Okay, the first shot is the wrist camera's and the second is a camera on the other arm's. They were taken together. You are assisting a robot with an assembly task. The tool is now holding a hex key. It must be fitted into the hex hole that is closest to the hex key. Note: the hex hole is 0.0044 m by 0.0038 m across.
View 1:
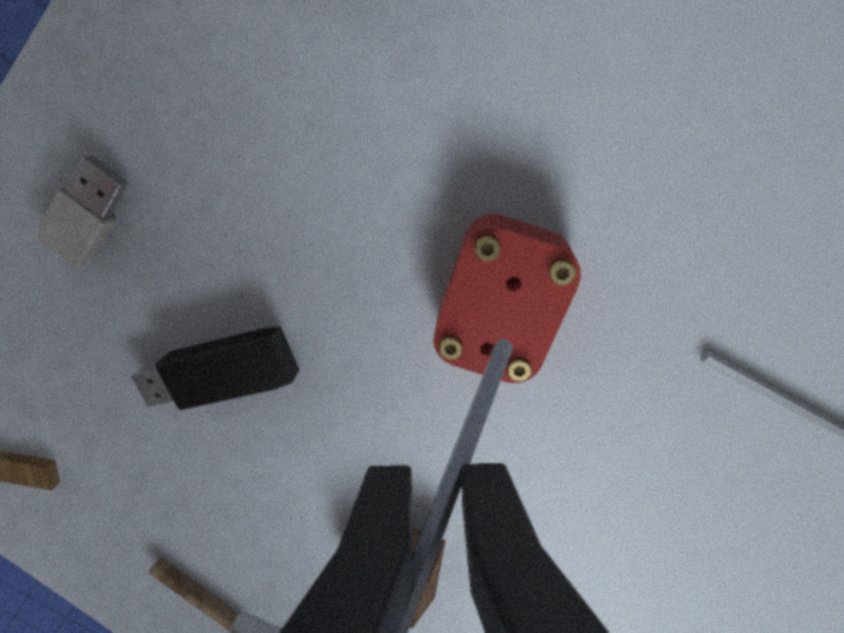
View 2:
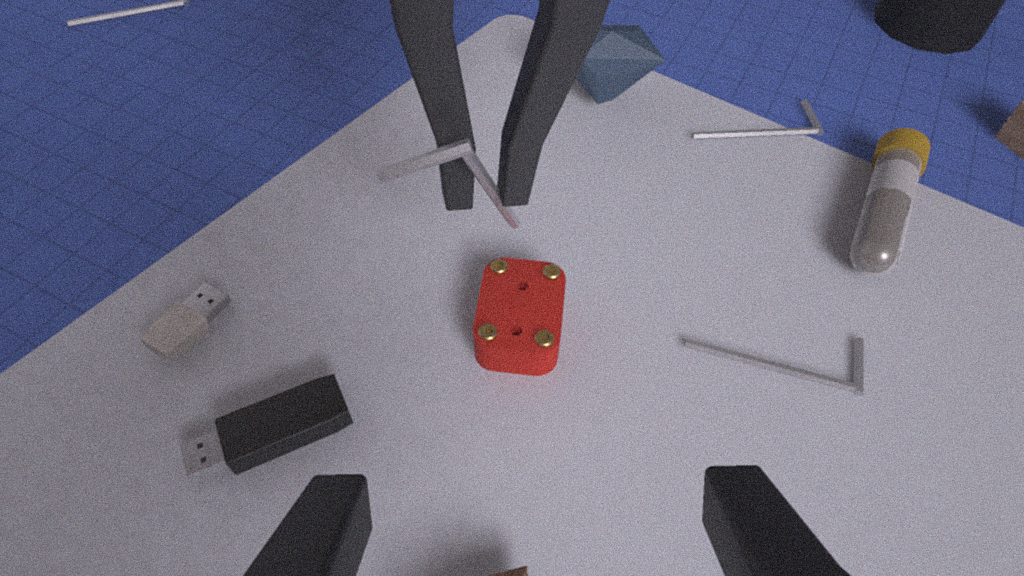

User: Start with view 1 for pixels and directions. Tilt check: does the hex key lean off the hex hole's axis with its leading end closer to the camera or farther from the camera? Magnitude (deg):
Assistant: Closer, 20 degrees
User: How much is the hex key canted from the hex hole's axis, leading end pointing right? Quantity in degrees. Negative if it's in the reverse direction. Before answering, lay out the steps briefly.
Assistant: Leading end at (504, 344)
30 mm back along its center line: (453, 476)
If it were straight, that would be at (512, 435)
The difference has a component of 66.7 px left
At about 6.49 px/mm, that's 66.7 / 6.49 = 10.3 mm
Its back end leans asin(10.3 / 30) = 20° that way, so its leading end points right
Answer: 20
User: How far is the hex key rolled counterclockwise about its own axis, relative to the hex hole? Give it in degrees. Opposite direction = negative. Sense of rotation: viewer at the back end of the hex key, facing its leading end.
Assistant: 19
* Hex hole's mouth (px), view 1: (513, 284)
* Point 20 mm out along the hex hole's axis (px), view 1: (518, 315)
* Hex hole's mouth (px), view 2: (522, 285)
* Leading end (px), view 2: (514, 224)
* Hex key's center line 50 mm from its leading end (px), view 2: (475, 165)
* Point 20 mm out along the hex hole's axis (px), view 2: (524, 249)
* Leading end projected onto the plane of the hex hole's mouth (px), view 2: (513, 287)
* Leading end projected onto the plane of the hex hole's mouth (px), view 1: (499, 284)
